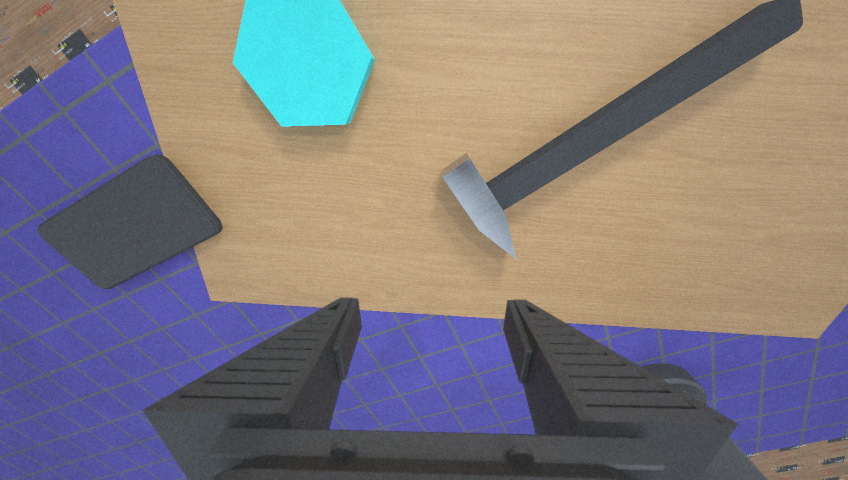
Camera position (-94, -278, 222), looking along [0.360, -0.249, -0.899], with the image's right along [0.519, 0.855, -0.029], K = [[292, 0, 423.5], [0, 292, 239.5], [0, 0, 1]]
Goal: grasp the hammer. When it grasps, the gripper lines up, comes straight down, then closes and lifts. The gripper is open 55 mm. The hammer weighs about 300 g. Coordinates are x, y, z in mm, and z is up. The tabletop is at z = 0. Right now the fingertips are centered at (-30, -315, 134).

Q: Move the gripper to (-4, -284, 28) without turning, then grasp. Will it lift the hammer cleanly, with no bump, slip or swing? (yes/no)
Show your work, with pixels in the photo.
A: Open fingertips: (450, 223) and (528, 223)
Their height above the table: 28 mm
Way in: clear.
Between the pads: nothing. They close 6 mm short of it.
Answer: no

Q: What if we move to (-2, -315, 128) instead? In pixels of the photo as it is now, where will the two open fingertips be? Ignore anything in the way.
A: (401, 347) and (528, 349)

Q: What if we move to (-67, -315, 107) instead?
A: (323, 211) and (453, 211)

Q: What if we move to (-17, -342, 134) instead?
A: (329, 359) and (459, 361)

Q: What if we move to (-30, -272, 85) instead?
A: (451, 214) and (564, 214)

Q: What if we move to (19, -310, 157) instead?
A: (437, 439) and (588, 443)

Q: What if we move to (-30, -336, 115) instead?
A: (334, 302) and (453, 304)

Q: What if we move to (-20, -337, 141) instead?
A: (328, 365) and (468, 368)

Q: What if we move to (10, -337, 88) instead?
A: (389, 323) and (482, 325)
